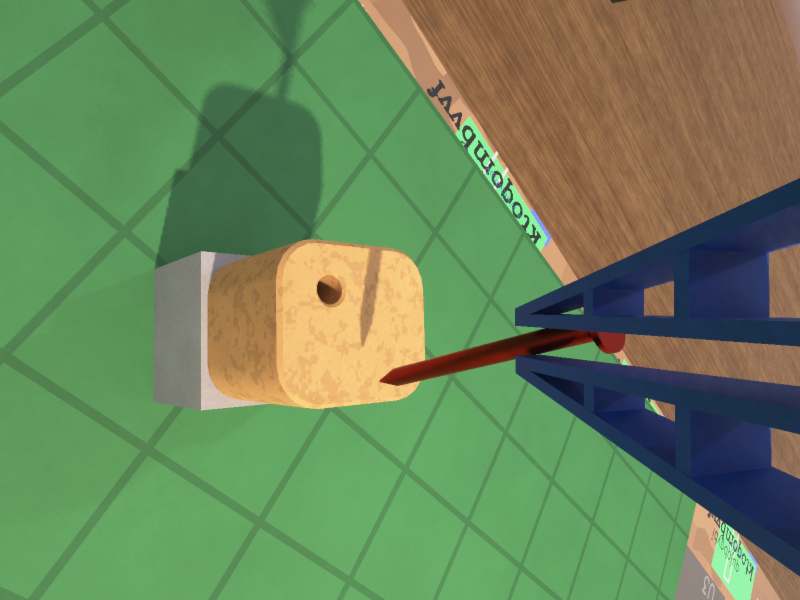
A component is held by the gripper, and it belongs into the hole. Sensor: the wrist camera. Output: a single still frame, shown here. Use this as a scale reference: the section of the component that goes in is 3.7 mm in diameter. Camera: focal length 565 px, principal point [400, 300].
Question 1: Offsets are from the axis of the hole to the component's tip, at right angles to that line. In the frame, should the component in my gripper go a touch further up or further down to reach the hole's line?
up
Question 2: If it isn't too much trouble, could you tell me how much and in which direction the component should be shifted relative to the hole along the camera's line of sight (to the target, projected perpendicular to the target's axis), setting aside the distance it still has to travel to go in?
5.5 mm toward the camera
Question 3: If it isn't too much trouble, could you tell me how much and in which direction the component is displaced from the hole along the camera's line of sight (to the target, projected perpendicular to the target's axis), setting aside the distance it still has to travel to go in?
5.5 mm away from the camera
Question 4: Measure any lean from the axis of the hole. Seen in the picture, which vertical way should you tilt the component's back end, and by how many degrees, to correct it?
Down, 10°
